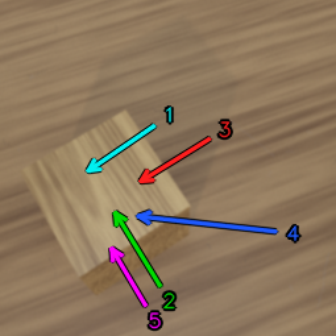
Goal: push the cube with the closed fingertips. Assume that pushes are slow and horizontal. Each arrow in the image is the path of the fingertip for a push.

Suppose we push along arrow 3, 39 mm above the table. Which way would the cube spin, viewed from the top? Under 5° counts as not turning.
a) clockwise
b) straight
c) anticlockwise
b
